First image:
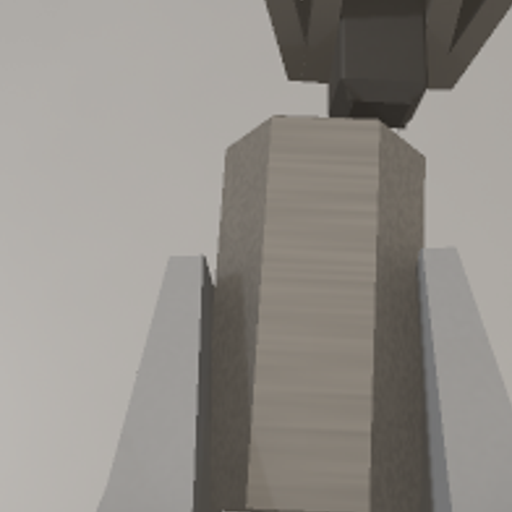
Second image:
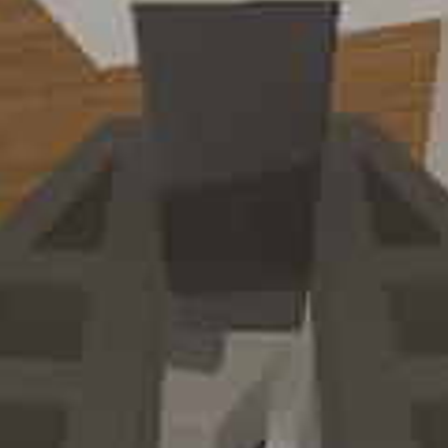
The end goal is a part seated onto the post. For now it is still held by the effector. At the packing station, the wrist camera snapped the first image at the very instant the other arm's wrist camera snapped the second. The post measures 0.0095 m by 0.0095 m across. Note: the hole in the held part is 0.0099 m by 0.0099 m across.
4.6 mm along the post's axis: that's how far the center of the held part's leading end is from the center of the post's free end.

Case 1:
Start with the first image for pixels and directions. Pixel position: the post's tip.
(377, 114)
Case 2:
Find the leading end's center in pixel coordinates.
(325, 150)
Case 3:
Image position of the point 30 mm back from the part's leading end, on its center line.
(311, 441)
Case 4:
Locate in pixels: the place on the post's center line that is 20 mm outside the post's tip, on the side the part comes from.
(382, 294)
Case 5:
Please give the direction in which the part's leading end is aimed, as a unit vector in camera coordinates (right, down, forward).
[0.05, -0.94, 0.32]
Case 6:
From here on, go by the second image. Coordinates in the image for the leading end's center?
(167, 308)
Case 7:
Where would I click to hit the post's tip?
(238, 283)
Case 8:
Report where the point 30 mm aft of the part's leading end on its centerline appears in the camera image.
(172, 403)
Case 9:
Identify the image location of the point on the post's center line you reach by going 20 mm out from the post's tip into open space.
(239, 369)
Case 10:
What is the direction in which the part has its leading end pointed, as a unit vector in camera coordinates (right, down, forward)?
[0.01, -0.60, -0.80]
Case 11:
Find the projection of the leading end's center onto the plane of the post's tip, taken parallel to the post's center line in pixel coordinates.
(164, 286)
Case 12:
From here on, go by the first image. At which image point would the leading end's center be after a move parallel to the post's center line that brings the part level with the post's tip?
(325, 111)
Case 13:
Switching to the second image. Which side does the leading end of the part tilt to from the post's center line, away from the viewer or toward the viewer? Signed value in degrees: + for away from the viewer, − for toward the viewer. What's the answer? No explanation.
-3
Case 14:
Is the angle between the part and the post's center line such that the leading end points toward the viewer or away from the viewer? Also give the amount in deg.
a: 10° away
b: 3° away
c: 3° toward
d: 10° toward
c
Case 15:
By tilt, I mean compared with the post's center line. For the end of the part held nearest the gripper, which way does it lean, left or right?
left
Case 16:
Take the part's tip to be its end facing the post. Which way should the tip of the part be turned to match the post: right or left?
Left
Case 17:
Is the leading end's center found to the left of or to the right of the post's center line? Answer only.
left
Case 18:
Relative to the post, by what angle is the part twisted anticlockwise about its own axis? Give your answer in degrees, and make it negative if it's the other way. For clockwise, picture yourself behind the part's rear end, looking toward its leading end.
+8
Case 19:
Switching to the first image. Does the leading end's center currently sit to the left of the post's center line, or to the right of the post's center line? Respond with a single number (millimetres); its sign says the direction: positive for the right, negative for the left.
-5.6
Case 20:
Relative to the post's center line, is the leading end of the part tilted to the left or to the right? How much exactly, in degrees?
right, 3°
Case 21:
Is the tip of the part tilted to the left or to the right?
The tip is tilted to the right.
